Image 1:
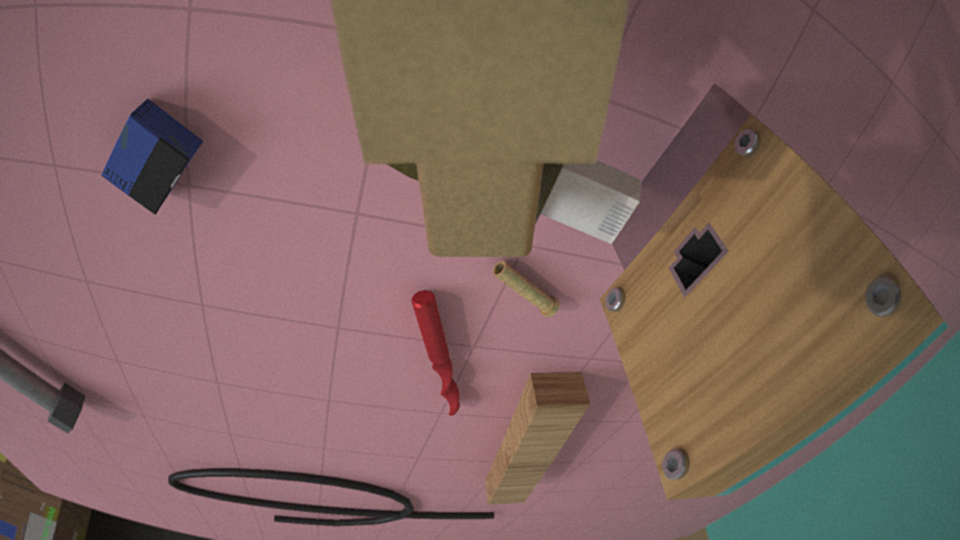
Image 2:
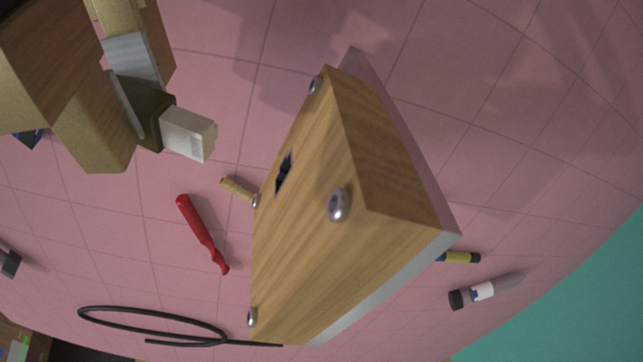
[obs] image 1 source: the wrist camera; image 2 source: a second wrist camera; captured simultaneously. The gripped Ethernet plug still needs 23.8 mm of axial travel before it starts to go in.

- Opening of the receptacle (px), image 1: (697, 259)
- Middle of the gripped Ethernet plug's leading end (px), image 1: (627, 212)
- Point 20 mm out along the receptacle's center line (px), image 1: (632, 230)
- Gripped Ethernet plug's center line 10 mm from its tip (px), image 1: (578, 191)
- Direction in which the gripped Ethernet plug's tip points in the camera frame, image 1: [0.93, 0.37, -0.01]
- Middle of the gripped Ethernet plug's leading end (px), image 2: (209, 143)
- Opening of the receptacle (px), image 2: (283, 173)
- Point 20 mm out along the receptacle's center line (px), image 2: (219, 154)
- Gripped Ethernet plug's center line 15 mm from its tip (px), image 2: (167, 125)
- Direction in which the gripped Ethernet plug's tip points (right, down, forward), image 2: [0.93, 0.37, -0.01]
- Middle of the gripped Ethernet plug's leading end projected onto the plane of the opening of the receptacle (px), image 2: (287, 166)
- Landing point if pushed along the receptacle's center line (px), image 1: (706, 250)
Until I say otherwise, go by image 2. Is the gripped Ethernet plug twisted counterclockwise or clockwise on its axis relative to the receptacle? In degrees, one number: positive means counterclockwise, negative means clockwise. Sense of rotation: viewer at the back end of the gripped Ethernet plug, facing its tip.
-13
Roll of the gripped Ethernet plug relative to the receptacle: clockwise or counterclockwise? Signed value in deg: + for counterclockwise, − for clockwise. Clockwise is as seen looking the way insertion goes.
-13
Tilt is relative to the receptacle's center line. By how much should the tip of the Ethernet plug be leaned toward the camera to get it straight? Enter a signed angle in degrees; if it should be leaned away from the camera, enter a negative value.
-22°
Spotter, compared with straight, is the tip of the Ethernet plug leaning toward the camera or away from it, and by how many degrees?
Toward the camera, 22°
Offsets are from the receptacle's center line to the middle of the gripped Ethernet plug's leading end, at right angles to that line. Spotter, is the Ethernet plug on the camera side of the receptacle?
Yes
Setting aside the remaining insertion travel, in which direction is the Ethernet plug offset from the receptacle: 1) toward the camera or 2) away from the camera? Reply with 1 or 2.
1
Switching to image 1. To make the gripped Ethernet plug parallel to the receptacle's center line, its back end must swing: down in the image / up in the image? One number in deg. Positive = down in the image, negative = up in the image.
0
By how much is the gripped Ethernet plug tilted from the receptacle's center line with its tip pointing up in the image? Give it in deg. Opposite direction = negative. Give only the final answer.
0
